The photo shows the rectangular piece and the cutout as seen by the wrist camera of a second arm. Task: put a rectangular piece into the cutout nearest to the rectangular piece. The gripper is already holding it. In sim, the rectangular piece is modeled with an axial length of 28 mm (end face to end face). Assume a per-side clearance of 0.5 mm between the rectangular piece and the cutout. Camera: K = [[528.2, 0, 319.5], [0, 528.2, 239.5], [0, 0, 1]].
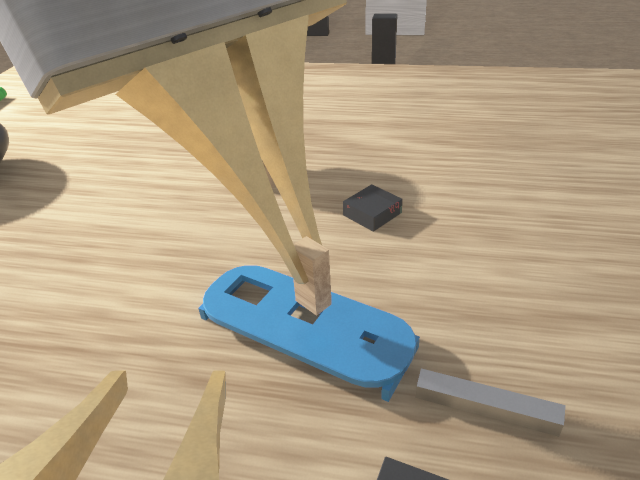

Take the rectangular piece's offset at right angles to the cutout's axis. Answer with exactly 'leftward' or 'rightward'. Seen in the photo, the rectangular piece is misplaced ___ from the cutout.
rightward

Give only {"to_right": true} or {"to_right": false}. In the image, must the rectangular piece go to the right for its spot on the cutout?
{"to_right": false}

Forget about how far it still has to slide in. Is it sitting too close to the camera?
Yes

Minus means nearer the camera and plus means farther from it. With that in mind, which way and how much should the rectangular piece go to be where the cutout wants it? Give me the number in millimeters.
+7.8 mm

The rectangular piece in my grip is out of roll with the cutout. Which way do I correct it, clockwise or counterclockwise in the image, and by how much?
Counterclockwise, by 15°.

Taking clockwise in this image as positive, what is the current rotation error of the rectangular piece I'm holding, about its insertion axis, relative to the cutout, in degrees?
+15°

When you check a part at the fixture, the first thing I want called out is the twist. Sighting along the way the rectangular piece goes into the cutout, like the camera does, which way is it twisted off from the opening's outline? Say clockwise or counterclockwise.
clockwise
